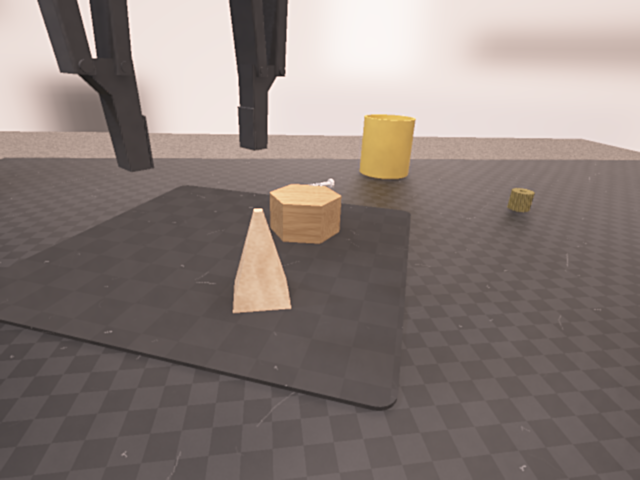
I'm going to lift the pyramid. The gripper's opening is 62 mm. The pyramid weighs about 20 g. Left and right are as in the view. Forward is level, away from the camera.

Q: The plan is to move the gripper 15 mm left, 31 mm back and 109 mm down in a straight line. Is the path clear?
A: No.
